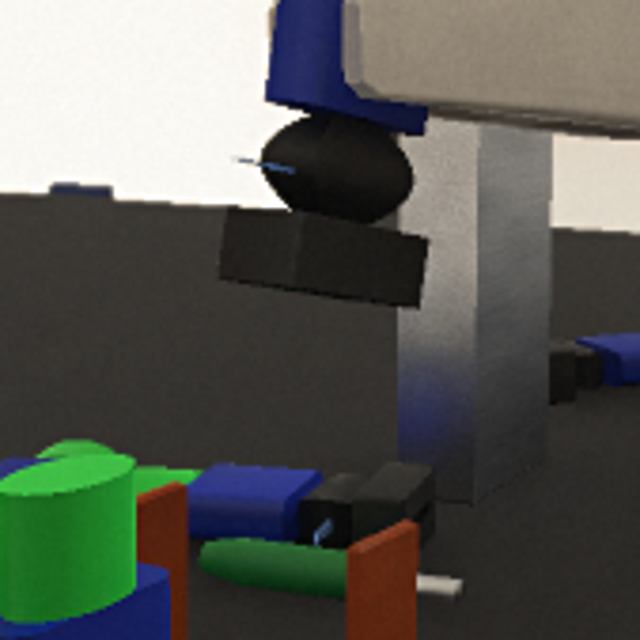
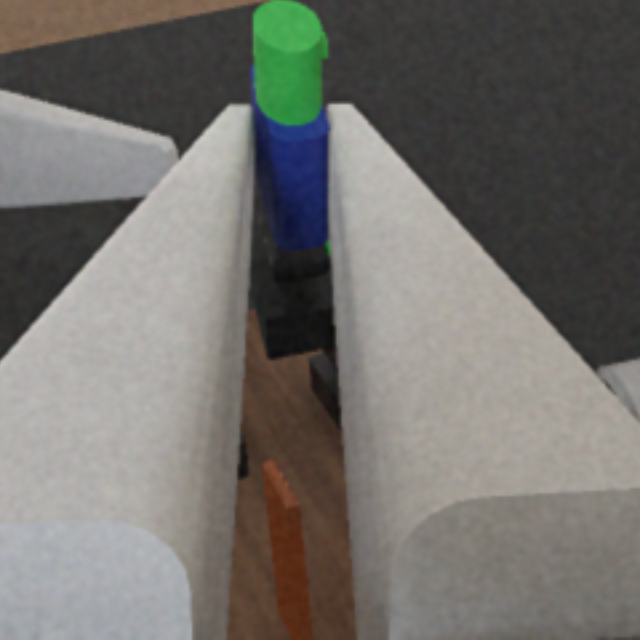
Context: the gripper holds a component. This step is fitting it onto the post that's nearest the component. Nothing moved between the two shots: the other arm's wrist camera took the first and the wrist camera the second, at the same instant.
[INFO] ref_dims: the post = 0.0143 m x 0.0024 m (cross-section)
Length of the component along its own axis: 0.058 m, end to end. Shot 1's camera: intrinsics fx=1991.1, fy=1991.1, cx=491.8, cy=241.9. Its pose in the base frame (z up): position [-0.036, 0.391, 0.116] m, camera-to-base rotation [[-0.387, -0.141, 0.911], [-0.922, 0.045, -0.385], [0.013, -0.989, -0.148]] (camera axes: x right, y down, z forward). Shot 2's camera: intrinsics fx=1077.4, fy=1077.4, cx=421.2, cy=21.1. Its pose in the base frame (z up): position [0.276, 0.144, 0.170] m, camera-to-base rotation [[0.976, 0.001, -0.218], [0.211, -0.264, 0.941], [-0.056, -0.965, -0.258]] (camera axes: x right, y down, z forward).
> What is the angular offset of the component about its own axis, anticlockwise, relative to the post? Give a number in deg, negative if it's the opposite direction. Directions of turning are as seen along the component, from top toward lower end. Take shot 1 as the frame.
-10

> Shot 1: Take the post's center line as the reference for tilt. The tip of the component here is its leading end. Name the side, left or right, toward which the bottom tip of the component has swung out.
left

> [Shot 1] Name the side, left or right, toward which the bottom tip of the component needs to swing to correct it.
right

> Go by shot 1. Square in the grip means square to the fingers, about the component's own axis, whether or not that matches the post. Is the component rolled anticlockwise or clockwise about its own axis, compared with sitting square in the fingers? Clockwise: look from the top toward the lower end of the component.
anticlockwise

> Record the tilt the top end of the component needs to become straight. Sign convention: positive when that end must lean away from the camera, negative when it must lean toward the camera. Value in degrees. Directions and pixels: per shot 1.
-11°

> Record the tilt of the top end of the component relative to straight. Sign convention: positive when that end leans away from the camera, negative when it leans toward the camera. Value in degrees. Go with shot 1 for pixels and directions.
11°

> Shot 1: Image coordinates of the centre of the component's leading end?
(320, 295)

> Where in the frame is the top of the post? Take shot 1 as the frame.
(382, 533)

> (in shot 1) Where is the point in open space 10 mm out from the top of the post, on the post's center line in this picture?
(383, 460)

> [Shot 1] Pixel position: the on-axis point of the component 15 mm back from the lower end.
(336, 182)

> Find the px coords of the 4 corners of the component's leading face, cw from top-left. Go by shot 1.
(212, 278), (292, 288), (423, 310), (345, 300)

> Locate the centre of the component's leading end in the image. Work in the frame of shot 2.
(293, 304)

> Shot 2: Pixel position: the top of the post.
(279, 480)

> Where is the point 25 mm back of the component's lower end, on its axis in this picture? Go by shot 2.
(290, 194)

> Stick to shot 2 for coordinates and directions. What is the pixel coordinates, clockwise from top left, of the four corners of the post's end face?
(265, 462), (271, 460), (295, 500), (288, 502)

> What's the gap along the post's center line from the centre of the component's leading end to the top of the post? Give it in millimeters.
32 mm

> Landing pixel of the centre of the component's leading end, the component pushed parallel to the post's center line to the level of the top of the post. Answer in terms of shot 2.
(307, 455)

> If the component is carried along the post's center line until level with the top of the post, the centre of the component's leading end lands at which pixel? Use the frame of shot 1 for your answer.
(320, 533)

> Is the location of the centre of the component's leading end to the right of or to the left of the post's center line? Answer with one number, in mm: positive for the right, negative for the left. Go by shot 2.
+6

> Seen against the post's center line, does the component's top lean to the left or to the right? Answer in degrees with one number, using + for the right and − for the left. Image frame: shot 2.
+3
